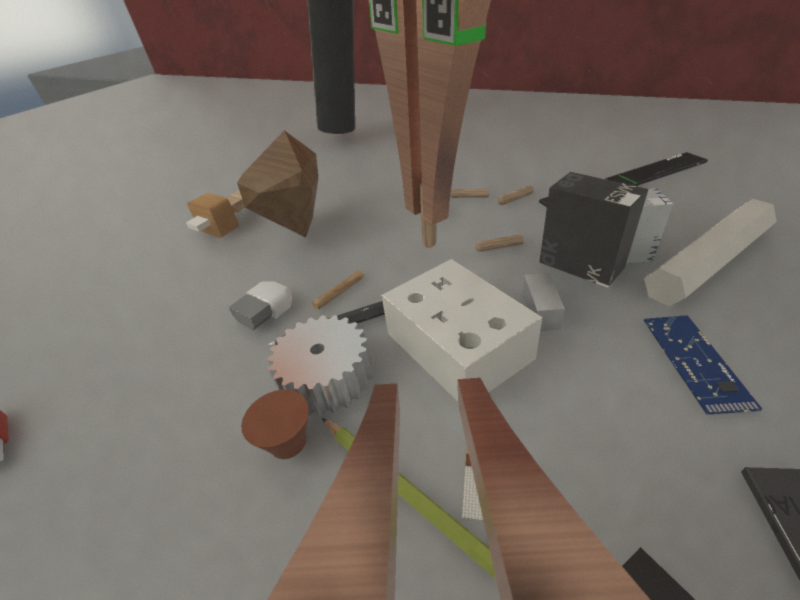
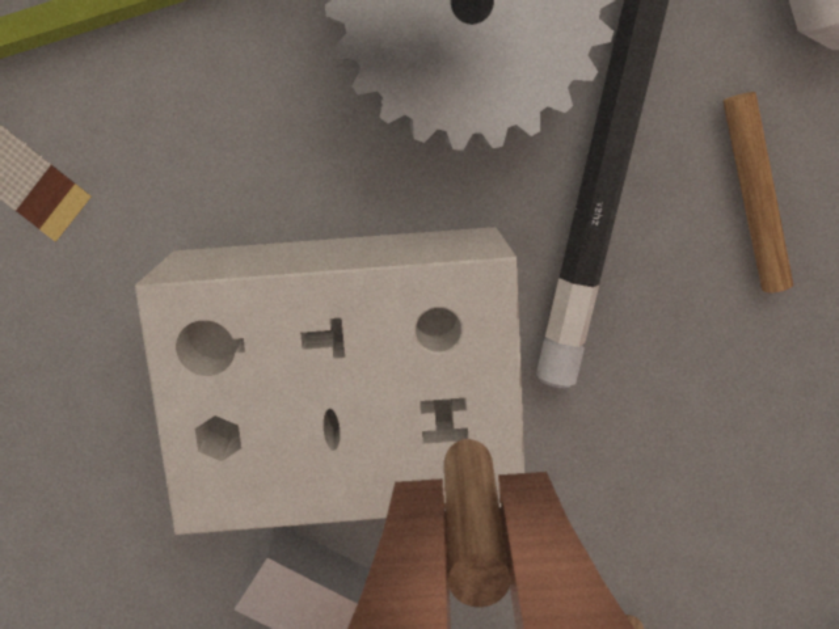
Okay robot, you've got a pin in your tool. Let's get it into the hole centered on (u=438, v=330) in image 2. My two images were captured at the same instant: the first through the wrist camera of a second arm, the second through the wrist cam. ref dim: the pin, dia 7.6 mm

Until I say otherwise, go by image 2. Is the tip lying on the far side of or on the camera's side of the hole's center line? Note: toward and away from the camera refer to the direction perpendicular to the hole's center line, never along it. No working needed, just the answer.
Far side
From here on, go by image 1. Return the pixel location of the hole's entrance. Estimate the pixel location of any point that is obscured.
(415,297)
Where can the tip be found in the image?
(429,246)
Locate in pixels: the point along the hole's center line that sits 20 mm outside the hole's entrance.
(412,267)
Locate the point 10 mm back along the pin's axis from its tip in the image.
(429,229)
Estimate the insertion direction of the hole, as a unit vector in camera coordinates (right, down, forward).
[0.10, 0.75, 0.65]
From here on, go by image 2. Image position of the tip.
(467,452)
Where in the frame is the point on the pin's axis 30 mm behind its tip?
(477,559)
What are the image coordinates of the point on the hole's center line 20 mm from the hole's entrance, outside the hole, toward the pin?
(446,366)
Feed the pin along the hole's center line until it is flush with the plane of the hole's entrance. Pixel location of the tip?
(454,394)
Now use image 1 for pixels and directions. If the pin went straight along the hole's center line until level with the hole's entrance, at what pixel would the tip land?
(431,285)
